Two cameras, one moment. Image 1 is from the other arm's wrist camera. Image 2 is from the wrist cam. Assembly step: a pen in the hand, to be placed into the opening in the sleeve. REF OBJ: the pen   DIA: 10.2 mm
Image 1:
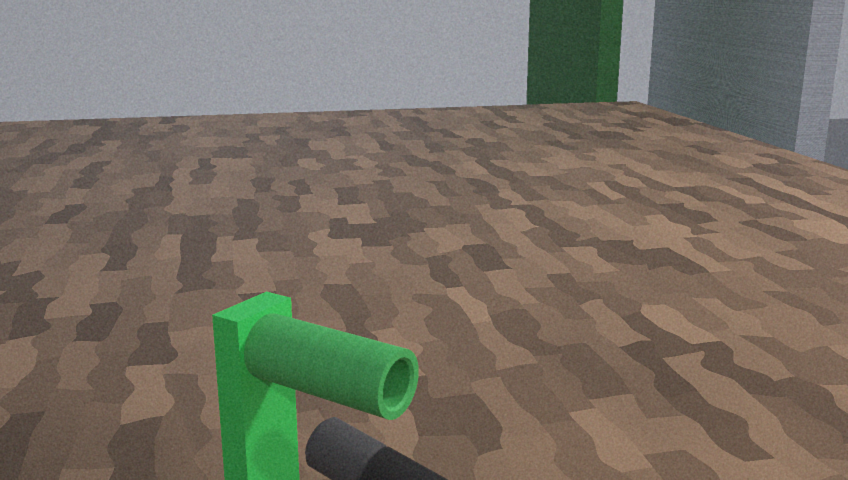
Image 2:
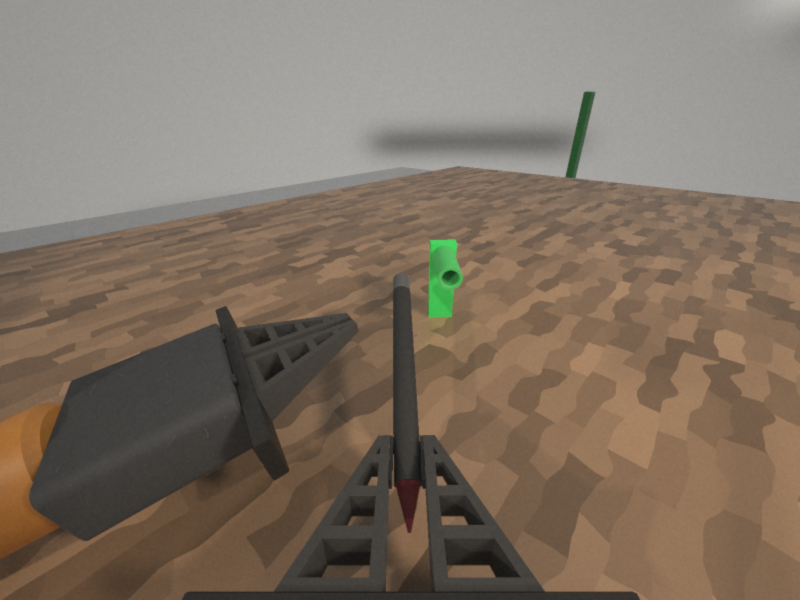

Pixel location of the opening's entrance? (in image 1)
(398, 384)
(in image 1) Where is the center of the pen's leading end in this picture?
(319, 439)
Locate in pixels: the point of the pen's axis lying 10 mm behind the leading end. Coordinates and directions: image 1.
(361, 464)
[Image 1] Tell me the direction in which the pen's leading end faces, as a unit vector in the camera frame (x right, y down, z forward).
[-0.83, -0.35, 0.43]
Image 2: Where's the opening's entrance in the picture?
(450, 278)
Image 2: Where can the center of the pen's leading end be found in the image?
(401, 278)
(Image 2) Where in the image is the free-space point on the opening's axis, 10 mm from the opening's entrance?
(452, 286)
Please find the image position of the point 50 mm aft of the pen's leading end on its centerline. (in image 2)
(403, 339)
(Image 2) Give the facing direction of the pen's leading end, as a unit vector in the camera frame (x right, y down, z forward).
[-0.02, -0.67, 0.75]
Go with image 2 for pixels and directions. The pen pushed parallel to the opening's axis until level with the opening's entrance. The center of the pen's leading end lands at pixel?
(401, 276)
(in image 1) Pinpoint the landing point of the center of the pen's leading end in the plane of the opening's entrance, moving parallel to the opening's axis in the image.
(307, 435)
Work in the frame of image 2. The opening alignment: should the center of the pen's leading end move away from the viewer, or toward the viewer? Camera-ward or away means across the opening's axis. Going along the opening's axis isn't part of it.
Away
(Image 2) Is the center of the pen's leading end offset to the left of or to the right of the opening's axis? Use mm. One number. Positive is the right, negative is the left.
-30.1
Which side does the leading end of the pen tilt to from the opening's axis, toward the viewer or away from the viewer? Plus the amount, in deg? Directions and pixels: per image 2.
Toward, 12°
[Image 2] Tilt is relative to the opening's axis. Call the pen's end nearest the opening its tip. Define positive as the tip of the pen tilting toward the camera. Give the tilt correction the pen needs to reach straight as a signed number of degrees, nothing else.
-12
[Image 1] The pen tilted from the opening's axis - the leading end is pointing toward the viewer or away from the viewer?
Toward
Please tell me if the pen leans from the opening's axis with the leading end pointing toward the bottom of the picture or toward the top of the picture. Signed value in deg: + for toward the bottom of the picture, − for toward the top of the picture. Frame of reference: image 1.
-10
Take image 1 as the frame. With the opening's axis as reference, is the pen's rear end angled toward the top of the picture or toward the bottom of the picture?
Down
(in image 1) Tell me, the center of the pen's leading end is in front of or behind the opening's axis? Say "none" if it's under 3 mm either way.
In front
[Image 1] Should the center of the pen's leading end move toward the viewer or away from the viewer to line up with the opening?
Away
